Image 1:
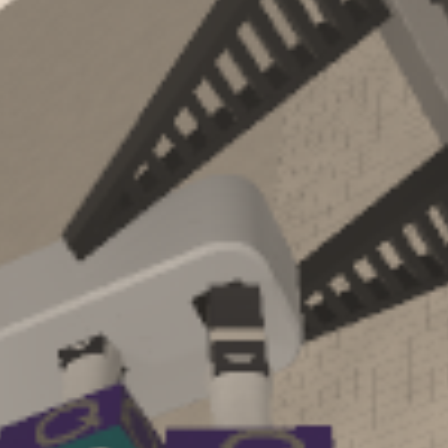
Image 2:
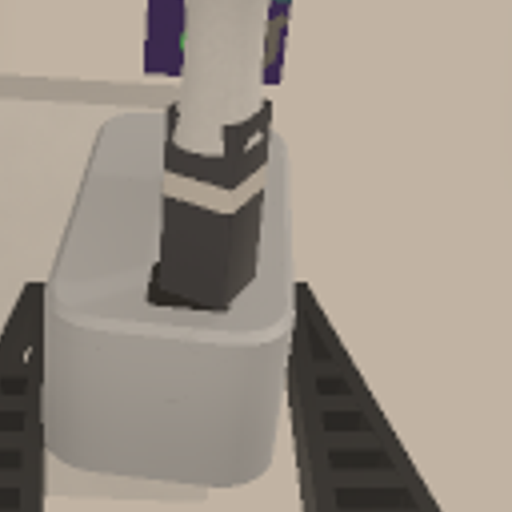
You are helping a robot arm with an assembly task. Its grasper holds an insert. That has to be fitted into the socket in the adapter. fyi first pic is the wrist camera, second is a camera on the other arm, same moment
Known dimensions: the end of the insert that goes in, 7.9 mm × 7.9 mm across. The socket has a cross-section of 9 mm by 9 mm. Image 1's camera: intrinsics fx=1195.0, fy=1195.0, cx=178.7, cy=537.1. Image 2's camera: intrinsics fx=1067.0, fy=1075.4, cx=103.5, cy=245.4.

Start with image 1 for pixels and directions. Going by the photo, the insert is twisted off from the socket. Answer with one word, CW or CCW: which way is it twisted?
CW
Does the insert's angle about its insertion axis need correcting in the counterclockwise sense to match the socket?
Yes.
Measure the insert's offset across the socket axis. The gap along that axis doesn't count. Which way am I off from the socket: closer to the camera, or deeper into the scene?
Closer to the camera.
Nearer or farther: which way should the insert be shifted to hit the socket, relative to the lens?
Farther
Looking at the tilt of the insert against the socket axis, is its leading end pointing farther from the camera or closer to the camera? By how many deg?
closer, 1°
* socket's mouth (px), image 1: [227, 309]
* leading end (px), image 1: [233, 303]
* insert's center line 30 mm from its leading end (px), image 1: [243, 437]
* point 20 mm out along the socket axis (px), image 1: [228, 392]
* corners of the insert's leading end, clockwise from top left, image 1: [208, 282], [260, 282], [257, 323], [207, 324]
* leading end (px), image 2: [207, 283]
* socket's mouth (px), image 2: [189, 286]
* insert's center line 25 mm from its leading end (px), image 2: [223, 61]
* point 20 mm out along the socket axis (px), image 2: [206, 117]
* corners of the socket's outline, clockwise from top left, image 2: [152, 261], [231, 269], [229, 313], [144, 304]
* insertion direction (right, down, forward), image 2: [-0.04, 0.86, 0.50]
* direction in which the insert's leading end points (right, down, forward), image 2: [-0.01, 0.86, 0.52]
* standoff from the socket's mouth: 1.8 mm
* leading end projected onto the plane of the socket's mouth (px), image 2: [205, 297]
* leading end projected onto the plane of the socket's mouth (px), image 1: [233, 296]
